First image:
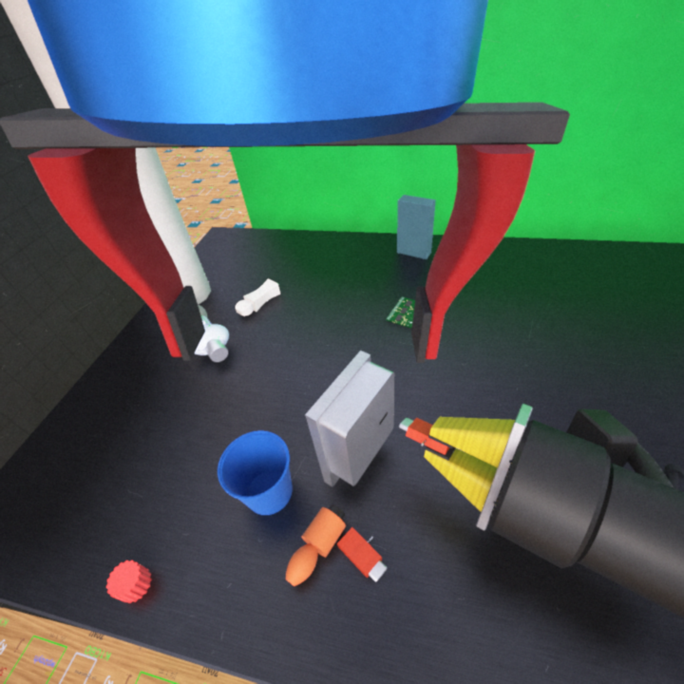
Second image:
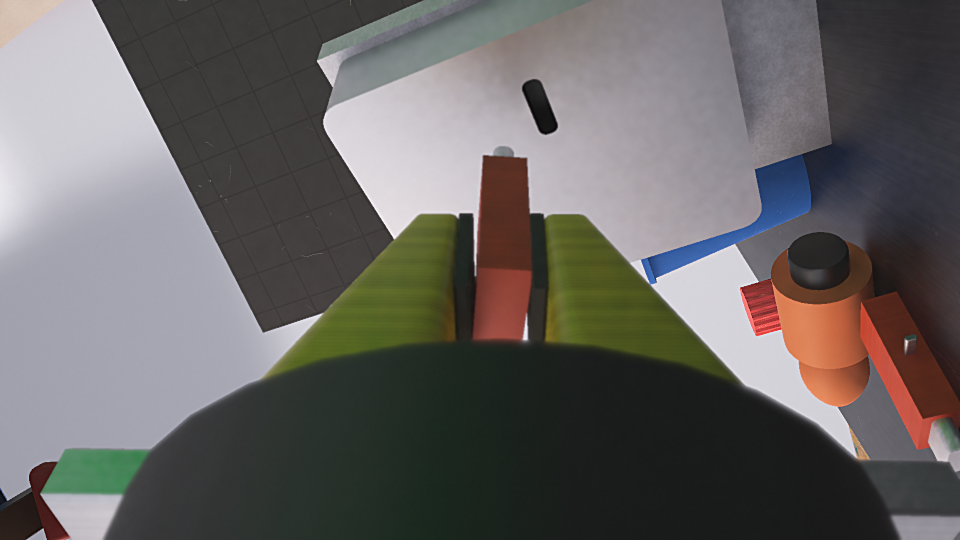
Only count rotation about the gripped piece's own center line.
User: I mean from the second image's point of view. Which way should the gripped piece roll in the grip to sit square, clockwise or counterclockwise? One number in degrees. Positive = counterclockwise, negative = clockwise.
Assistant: 4
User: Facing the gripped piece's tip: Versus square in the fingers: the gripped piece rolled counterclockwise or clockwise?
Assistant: counterclockwise
